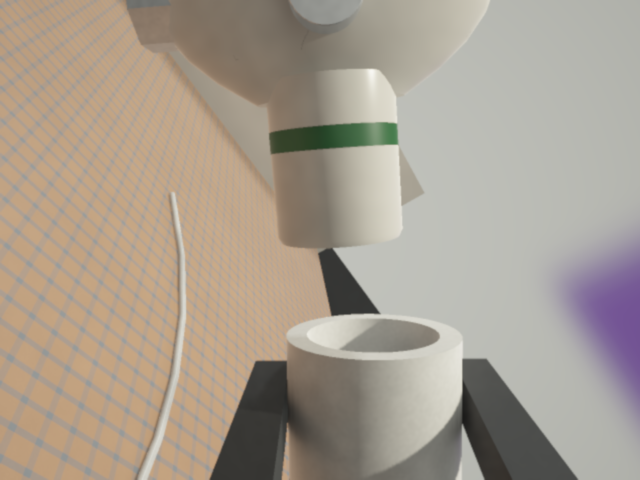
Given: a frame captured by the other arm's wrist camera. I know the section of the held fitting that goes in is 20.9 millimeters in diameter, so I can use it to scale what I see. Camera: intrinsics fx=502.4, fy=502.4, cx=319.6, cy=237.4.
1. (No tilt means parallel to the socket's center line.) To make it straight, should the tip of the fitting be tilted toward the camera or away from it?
The tip should be tilted 4.7° toward the camera.
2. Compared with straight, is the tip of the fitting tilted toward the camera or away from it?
The tip is tilted 4.7° away from the camera.
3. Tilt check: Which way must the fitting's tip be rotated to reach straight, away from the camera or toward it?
The tip must be rotated 4.7° toward the camera.
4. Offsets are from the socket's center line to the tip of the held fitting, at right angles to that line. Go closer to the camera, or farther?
Closer.
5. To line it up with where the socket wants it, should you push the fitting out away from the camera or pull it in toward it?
Pull in
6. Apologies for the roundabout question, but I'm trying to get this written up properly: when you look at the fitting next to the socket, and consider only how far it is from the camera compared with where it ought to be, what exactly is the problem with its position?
It's too far from the camera
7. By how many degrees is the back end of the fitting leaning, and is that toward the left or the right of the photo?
3.0°, toward the left.
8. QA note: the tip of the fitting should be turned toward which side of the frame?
Left
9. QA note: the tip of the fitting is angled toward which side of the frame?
Right
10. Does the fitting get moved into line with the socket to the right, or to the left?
right
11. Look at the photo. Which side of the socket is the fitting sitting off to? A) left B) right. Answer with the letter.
A
